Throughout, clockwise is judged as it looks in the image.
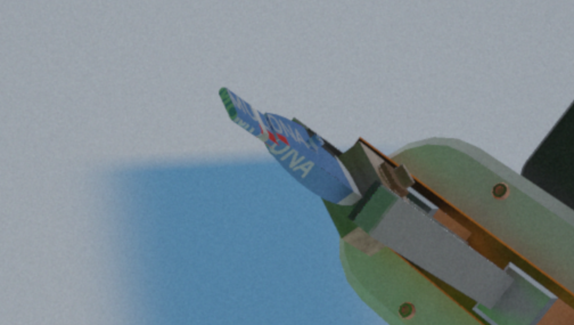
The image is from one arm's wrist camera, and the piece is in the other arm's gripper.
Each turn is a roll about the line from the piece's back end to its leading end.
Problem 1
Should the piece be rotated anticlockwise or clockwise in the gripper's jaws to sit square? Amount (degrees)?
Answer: 20 deg anticlockwise

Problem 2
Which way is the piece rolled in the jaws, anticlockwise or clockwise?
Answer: Clockwise
